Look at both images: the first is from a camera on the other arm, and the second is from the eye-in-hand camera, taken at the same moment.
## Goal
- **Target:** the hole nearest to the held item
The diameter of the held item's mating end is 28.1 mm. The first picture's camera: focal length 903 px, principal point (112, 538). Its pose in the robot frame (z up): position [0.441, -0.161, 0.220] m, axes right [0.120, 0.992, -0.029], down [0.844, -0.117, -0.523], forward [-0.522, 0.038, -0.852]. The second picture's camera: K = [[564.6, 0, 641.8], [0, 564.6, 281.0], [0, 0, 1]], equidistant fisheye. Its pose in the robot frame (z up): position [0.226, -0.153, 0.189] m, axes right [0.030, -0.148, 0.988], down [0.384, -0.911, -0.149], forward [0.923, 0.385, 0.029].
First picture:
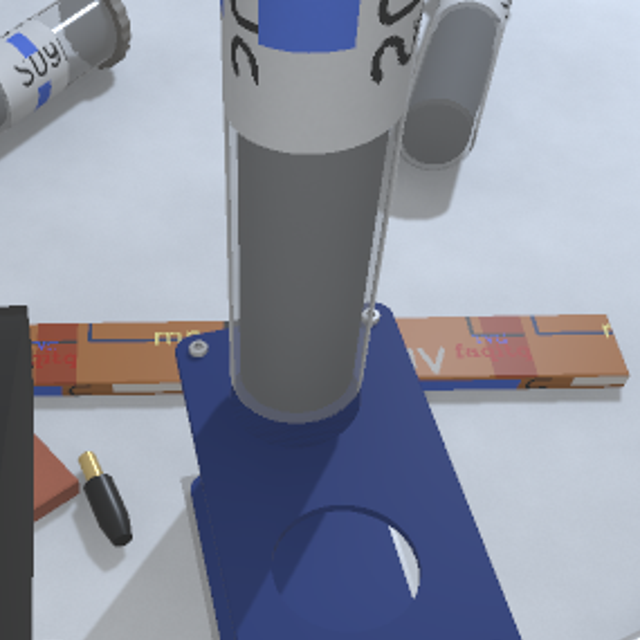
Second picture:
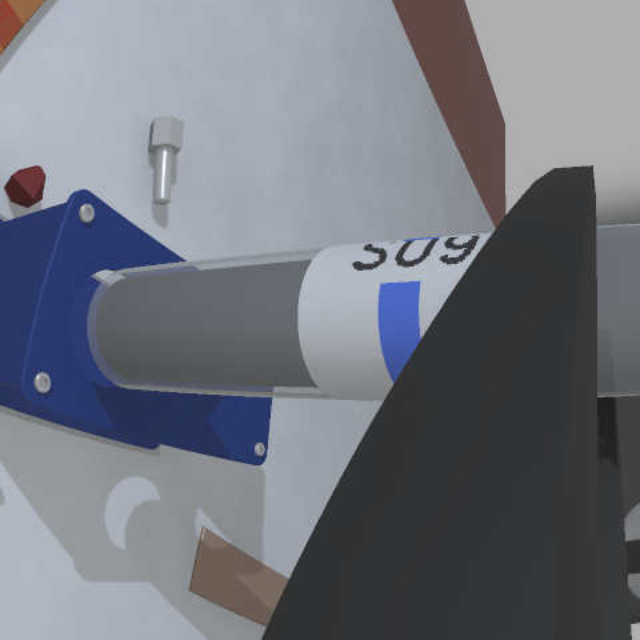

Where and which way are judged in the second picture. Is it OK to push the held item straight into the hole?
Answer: Yes. It's lined up and straight, so push it straight in.

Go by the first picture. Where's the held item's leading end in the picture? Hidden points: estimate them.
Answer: (295, 374)

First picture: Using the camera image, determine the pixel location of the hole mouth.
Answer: (294, 395)

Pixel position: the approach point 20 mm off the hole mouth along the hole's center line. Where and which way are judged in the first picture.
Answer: (298, 333)

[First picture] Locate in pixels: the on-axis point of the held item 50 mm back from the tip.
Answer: (308, 179)

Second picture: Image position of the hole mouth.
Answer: (113, 328)

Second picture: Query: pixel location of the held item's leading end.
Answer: (128, 328)

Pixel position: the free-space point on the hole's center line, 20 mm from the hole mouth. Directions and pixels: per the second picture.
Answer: (159, 328)

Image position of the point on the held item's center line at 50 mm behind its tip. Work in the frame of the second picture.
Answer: (276, 324)

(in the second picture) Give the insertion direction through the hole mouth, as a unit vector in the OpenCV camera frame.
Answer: [-1.00, 0.05, 0.01]

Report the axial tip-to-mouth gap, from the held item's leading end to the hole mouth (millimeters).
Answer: 7 mm

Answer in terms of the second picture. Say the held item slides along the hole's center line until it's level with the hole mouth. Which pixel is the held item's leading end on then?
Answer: (113, 328)

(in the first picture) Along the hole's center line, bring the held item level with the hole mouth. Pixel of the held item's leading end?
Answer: (294, 395)
